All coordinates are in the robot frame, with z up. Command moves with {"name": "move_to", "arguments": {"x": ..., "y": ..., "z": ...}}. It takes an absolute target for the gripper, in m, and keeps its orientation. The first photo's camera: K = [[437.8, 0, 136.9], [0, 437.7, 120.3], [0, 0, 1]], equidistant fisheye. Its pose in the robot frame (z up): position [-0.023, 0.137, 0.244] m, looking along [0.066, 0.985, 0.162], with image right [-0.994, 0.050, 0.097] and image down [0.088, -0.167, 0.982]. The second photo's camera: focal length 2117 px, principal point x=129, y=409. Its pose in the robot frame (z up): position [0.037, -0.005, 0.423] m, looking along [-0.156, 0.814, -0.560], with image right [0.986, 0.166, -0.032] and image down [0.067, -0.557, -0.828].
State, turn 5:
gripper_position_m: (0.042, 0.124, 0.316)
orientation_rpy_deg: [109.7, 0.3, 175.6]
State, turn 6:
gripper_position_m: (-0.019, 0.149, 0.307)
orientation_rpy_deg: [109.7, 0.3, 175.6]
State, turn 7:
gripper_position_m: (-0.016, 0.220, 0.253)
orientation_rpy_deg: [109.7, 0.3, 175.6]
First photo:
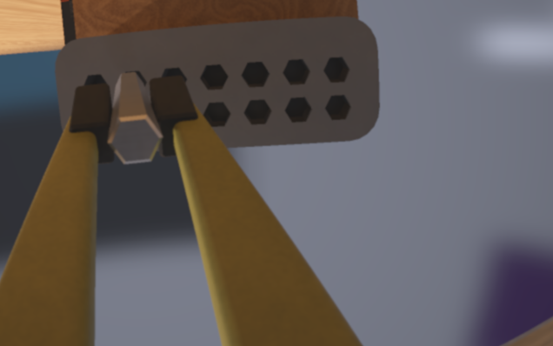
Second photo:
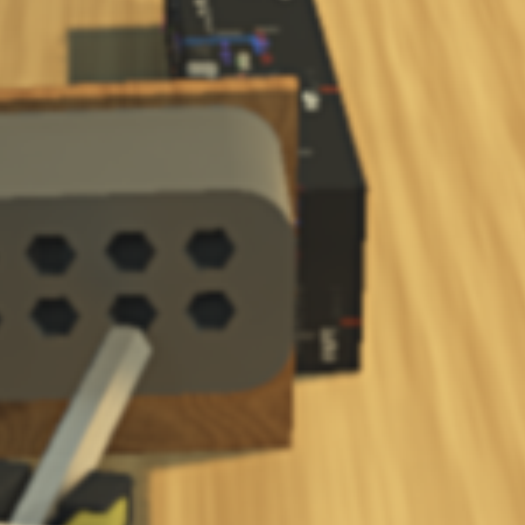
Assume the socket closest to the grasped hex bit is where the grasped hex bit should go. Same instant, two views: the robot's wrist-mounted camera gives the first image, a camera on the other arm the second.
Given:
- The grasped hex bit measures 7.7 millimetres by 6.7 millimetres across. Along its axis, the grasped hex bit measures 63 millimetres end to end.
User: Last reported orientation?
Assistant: [109.7, 0.3, 175.6]
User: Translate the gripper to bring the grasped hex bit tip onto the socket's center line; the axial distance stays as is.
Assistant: {"name": "move_to", "arguments": {"x": -0.015, "y": 0.220, "z": 0.253}}
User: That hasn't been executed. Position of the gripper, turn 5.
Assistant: (0.042, 0.124, 0.316)
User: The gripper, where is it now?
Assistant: (-0.016, 0.220, 0.253)
